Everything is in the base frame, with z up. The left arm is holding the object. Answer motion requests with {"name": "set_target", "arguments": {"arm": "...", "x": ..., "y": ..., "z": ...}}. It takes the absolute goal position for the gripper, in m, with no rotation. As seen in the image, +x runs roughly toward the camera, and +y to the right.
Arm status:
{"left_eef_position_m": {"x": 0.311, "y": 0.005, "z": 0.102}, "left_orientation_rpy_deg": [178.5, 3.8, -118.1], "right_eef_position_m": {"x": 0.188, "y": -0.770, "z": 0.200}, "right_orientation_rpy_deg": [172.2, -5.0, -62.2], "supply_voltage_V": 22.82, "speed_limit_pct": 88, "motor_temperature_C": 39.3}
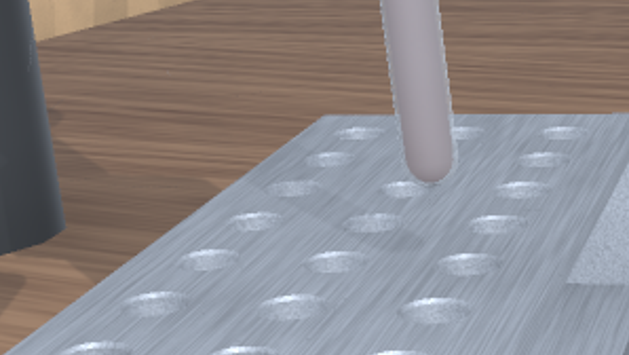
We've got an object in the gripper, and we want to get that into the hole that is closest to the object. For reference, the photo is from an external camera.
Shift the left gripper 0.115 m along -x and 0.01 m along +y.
{"name": "set_target", "arguments": {"arm": "left", "x": 0.196, "y": 0.015, "z": 0.102}}
